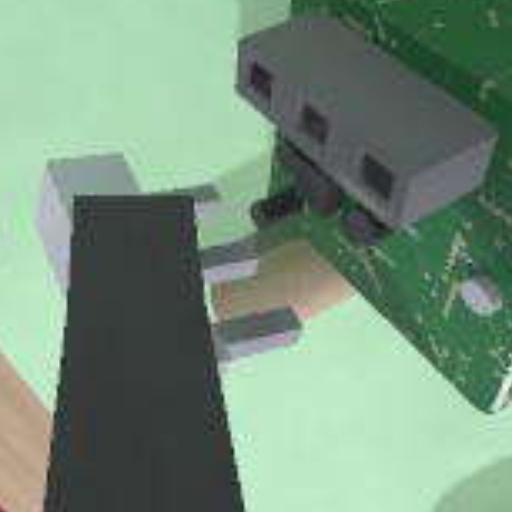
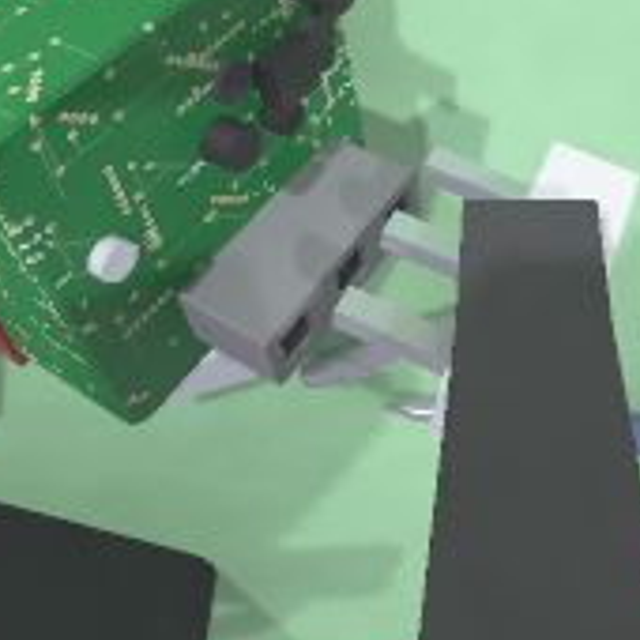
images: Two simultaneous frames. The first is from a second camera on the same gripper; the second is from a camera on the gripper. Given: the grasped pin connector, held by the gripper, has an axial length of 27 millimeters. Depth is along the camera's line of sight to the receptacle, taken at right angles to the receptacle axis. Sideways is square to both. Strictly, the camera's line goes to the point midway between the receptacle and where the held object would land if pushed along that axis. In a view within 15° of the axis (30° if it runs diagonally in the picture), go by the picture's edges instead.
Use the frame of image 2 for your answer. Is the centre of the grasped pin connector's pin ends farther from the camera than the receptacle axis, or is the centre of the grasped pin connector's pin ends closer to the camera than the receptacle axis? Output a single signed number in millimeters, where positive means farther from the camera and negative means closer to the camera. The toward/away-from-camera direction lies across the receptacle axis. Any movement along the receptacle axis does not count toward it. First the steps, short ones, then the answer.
Image 2: leading end at [387, 228], receptacle at [352, 271]
Image 1: leading end at [250, 257], receptacle at [311, 126]
Let g be the gap along the axis, d the offset away from image 2's camera, and s the offset downward in image 2
s ≈ -7.0 mm
In image 2 it looks 1.5 mm out along the axis: 0.89 g + 0.45 d + 0.01 s = 1.5
In image 1 it looks 13.6 mm across the axis (down is positive): -0.92 d + 0.38 s = 13.6
Solving: g = 10.7 mm, d = -17.7 mm
So: -17.7
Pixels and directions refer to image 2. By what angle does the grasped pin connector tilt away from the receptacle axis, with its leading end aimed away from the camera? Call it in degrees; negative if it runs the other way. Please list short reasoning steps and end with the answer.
If it were straight, the grasped pin connector would be seen about 64° from end-on
It's seen about 79° from end-on
Its tail end leans 79 - 64 = 15° farther from the camera, so its leading end points closer to the camera
So: -15
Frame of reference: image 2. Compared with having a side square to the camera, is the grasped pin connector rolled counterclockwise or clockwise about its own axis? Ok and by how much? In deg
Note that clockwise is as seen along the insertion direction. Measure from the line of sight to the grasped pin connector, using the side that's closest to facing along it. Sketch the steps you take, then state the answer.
Across its leading end, its midline runs from [333, 318] to [433, 153]
Square to the camera, that would run from [340, 335] to [432, 128]
So it's rolled about 34° clockwise
So: 34° clockwise
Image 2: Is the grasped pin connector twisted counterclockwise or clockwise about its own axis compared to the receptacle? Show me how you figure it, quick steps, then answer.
Across its leading end, its midline runs from [333, 318] to [433, 153]
Matched to the receptacle, that would run from [333, 321] to [433, 150]
So it's rolled about 3° clockwise
So: Clockwise
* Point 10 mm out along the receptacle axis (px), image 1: [254, 152]
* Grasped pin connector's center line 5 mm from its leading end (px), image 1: [221, 263]
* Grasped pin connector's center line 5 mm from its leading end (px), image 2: [424, 244]
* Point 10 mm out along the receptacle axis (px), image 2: [408, 299]
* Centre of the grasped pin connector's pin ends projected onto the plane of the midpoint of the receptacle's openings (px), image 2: [321, 197]
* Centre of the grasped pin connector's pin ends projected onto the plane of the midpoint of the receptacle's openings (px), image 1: [306, 228]
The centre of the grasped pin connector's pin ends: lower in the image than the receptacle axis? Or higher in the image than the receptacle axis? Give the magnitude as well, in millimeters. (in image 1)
12.6 mm lower
